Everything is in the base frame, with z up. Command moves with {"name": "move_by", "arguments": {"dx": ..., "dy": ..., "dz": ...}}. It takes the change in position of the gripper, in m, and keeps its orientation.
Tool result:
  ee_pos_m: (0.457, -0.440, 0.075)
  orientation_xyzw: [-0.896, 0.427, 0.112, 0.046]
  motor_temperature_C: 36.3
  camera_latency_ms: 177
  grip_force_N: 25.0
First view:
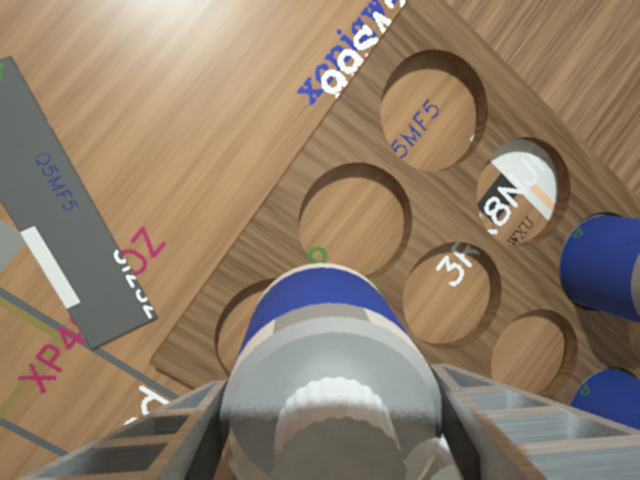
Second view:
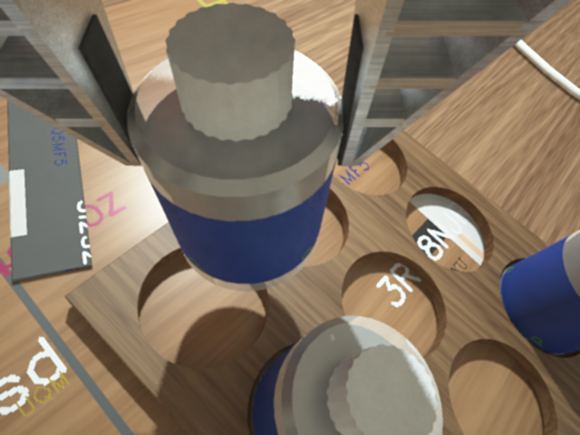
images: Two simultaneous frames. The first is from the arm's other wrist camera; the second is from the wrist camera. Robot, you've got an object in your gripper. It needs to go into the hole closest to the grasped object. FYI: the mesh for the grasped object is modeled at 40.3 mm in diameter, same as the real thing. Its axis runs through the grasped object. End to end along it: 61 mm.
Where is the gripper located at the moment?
(0.457, -0.440, 0.075)
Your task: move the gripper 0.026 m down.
{"name": "move_by", "arguments": {"dx": 0.000, "dy": 0.000, "dz": -0.026}}
